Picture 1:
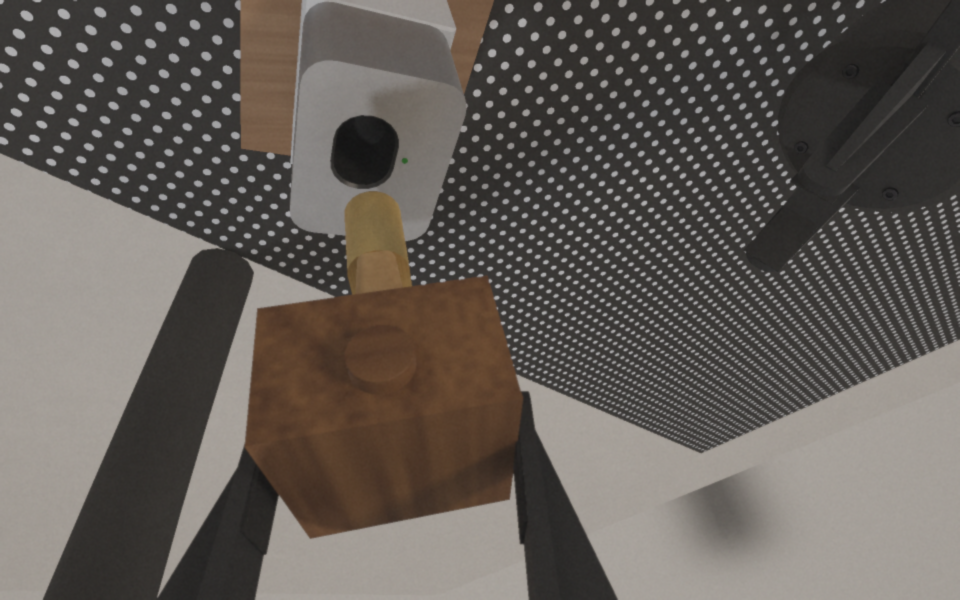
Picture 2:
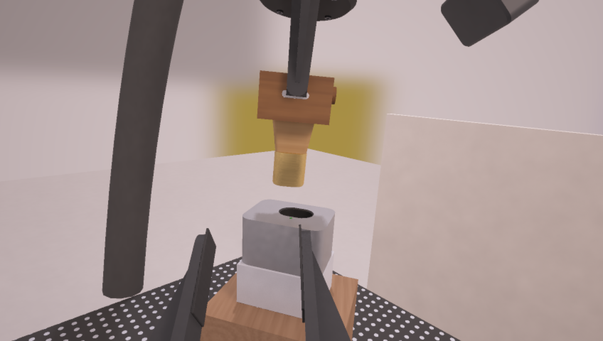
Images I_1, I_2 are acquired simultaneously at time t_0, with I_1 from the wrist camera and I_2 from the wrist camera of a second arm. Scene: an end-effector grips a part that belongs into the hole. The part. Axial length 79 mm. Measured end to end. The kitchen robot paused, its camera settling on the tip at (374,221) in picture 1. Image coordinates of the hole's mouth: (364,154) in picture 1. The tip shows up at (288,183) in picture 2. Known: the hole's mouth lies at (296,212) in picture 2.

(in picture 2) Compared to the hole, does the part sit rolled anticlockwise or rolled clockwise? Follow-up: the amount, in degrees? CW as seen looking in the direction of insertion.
17 degrees anticlockwise

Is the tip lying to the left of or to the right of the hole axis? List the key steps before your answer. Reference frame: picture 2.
Tip at (288,183), hole at (296,212)
Gap along the axis ≈ 23.1 mm
Pushed straight in, it lands at (286,212)
Its miss has a component of 9.5 px to the left
Scale that way ≈ 1.29 px/mm
Offset = 9.5 / 1.29 = 7.4 mm
=> left

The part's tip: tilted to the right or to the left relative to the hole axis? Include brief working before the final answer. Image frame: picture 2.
Tip at (288,183)
50 mm back along its center line: (293,117)
If it were straight, that would be at (291,117)
The difference has a component of 2.8 px to the right
At about 1.39 px/mm, that's 2.8 / 1.39 = 2.0 mm
Its back end leans asin(2.0 / 50) = 2° that way, so its tip points to the left
=> left

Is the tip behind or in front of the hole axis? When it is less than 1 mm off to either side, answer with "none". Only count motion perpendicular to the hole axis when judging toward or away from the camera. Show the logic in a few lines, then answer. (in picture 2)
Picture 2: tip at (288,183), hole at (296,212)
Picture 1: tip at (374,221), hole at (364,154)
Let g be the gap along the axis, d the offset away from picture 2's camera, and s the offset to the right in picture 2
s ≈ -7.3 mm
In picture 2 it looks 21.3 mm out along the axis: 0.93 g + 0.36 d + 0.01 s = 21.3
In picture 1 it looks 1.2 mm across the axis (right is positive): -1.0 d - 0.09 s = 1.2
Solving: g = 23.2 mm, d = -0.5 mm
=> none
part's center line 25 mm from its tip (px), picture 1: (380,282)
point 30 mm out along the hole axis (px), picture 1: (369,219)
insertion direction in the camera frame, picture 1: [-0.17, -0.76, 0.62]
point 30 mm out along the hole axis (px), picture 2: (298,175)
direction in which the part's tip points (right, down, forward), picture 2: [-0.09, 0.96, 0.25]
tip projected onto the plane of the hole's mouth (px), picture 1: (369,173)
